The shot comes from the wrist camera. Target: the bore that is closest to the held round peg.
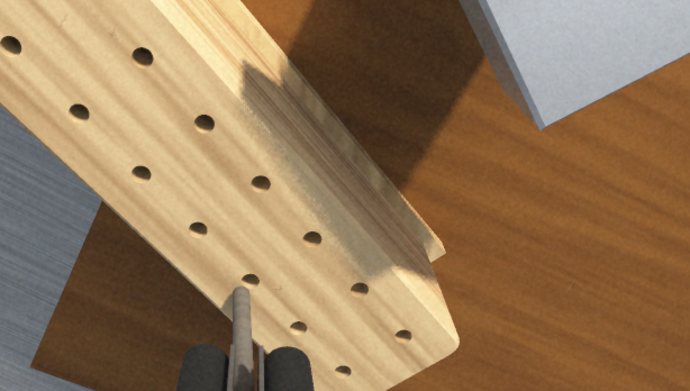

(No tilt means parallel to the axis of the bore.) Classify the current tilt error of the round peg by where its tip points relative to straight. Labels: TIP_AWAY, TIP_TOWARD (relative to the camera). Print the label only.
TIP_AWAY
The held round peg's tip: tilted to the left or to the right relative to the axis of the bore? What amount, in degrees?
left, 2 degrees
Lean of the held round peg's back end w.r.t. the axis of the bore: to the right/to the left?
right
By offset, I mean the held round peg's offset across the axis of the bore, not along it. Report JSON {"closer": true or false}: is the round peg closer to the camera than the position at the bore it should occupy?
{"closer": false}
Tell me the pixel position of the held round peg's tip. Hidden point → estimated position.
[241, 293]
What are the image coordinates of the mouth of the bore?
[250, 281]
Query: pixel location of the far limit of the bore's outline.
[250, 288]
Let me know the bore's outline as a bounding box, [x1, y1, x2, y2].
[241, 273, 259, 288]
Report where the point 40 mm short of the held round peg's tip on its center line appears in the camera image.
[243, 385]
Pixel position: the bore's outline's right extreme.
[259, 281]
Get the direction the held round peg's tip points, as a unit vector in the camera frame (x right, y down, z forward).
[-0.01, -0.34, 0.94]
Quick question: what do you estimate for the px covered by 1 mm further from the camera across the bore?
3.2
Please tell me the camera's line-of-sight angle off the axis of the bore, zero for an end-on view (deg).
36 degrees
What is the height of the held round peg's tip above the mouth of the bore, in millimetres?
2 mm
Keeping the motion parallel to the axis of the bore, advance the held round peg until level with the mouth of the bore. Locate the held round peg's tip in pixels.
[241, 288]
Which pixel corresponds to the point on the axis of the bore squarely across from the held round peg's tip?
[250, 285]
